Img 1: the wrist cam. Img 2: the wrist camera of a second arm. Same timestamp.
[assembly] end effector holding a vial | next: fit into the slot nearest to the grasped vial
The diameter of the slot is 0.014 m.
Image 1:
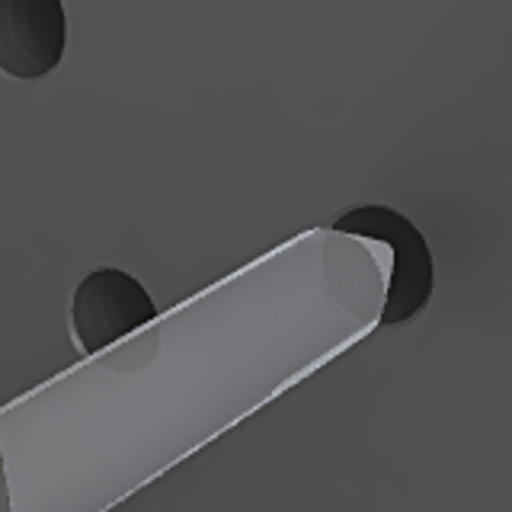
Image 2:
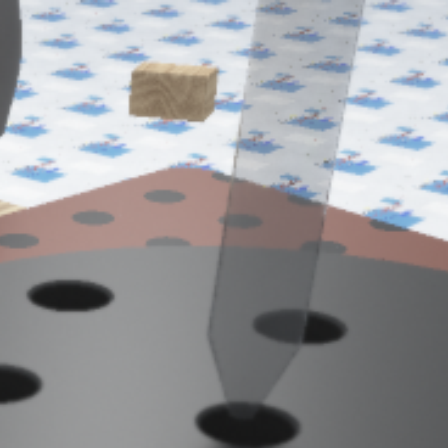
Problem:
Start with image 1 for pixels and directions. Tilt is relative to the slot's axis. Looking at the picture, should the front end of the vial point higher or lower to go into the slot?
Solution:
lower
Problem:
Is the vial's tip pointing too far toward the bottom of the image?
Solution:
No
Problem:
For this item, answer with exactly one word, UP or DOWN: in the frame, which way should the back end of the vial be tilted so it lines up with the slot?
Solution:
UP
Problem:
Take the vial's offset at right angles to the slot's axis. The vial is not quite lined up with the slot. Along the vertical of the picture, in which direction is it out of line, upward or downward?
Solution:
Upward
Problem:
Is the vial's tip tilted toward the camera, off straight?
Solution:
No.
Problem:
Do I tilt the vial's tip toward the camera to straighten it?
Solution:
Yes.
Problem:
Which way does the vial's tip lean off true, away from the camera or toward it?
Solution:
Away
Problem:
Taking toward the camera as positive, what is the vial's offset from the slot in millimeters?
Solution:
2.1 mm
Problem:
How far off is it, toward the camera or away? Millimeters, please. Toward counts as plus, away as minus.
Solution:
+2.1 mm
